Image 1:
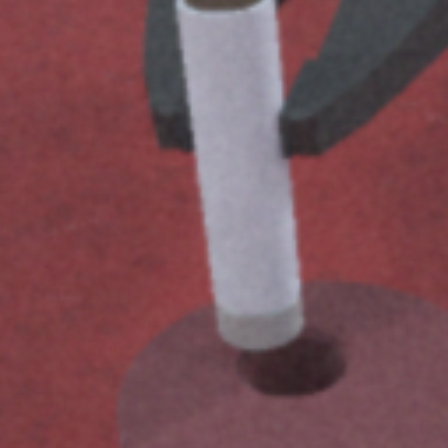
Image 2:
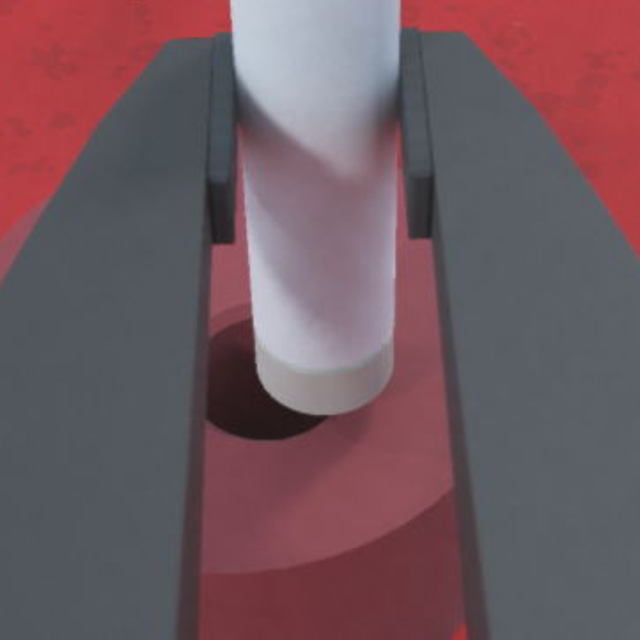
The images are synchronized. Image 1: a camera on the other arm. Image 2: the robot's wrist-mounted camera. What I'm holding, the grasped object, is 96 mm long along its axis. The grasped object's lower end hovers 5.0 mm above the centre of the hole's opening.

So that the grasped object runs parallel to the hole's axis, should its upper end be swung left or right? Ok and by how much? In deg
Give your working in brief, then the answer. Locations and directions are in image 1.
Lower end at (261, 328)
50 mm back along its center line: (237, 110)
If it were straight, that would be at (237, 110)
The difference has a component of 0.0 px right
At about 5.39 px/mm, that's 0.0 / 5.39 = 0.0 mm
Its upper end leans asin(0.0 / 50) = 0° that way
So: 0°
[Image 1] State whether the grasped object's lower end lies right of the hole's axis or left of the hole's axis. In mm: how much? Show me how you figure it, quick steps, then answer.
Lower end at (261, 328), hole at (294, 361)
Gap along the axis ≈ 5.0 mm
Pushed straight in, it lands at (263, 348)
Its miss has a component of 29.1 px left
Scale that way ≈ 4.85 px/mm
Offset = 29.1 / 4.85 = 6.0 mm
So: Left, 6.0 mm
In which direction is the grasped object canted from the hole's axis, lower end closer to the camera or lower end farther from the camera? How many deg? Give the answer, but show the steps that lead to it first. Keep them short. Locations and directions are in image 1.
If it were straight, the grasped object would be seen about 55° from end-on
It's seen about 55° from end-on
Its upper end leans 55 - 55 = 0°
So: 0°
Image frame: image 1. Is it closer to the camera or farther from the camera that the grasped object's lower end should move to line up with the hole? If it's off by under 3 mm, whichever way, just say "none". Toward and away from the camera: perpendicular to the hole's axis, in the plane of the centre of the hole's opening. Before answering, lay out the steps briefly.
Image 1: lower end at (261, 328), hole at (294, 361)
Image 2: lower end at (325, 365), hole at (268, 368)
Let g be the gap along the axis, d the offset away from image 1's camera, and s the offset to the right in image 1
s ≈ -6.0 mm
In image 1 it looks 7.4 mm out along the axis: 0.8 g + 0.6 d + 0.01 s = 7.4
In image 2 it looks -0.1 mm out along the axis: 0.64 g - 0.75 d - 0.19 s = -0.1
Solving: g = 4.9 mm, d = 5.9 mm
So: Closer
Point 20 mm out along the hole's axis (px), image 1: (286, 280)
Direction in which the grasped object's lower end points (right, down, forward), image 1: [0.04, 0.83, 0.55]
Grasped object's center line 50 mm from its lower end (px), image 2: (316, 60)
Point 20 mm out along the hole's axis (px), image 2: (261, 263)
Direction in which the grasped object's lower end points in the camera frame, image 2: [0.02, 0.73, 0.69]
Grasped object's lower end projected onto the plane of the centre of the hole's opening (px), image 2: (325, 390)
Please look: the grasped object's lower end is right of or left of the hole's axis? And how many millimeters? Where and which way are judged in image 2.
Right, 7.3 mm
